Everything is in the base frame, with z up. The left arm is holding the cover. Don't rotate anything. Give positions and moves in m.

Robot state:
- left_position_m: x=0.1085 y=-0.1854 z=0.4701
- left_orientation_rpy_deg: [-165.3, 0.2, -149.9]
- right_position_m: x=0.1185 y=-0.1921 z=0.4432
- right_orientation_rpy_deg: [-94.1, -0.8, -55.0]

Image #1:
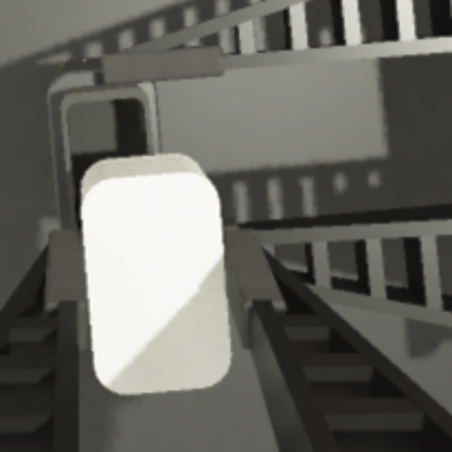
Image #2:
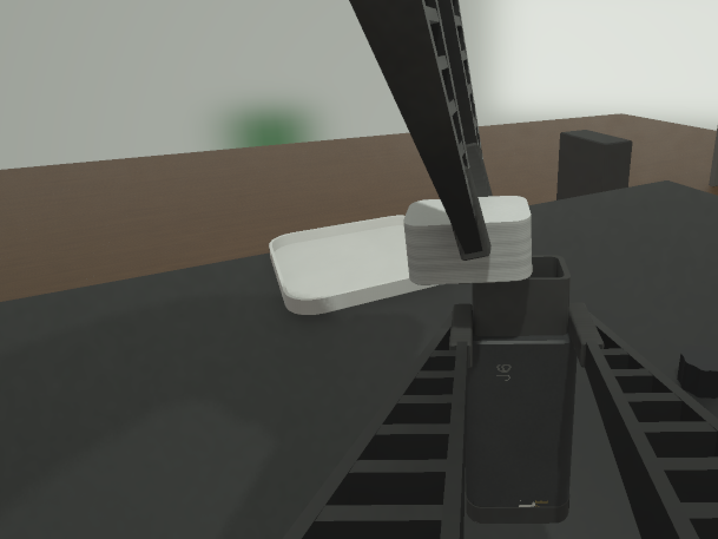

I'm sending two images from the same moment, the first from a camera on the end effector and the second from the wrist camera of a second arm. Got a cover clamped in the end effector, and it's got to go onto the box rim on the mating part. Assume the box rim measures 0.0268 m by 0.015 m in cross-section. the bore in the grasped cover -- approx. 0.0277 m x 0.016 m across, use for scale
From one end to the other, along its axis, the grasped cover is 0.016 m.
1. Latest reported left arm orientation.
[-165.3, 0.2, -149.9]
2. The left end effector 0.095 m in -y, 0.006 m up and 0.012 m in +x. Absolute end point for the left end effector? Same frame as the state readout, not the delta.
x=0.1205 y=-0.2804 z=0.4761
